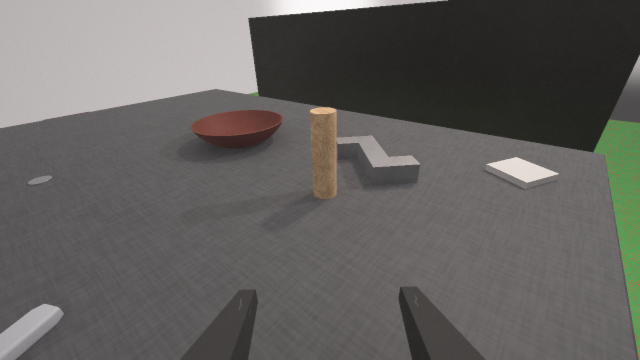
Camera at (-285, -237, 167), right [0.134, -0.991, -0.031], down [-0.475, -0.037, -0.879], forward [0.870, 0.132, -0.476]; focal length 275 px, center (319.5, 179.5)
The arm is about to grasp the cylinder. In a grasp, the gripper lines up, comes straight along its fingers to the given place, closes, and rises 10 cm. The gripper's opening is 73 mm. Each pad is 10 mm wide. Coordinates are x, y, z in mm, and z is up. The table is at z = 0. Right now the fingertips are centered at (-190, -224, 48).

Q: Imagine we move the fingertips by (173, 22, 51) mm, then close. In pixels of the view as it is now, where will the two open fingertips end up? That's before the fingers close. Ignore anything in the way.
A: (286, 110) and (361, 107)

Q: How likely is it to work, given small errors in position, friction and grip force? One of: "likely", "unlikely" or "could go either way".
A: could go either way

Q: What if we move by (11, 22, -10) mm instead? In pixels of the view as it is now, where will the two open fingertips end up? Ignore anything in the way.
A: (228, 286) and (355, 284)

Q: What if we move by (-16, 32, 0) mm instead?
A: (181, 316) and (334, 313)

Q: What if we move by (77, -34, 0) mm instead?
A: (335, 212) and (434, 209)

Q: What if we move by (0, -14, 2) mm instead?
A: (282, 294) and (427, 292)

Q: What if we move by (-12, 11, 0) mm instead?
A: (227, 313) and (379, 310)

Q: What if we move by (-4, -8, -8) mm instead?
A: (271, 313) and (414, 310)

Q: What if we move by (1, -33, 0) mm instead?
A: (321, 298) and (467, 295)
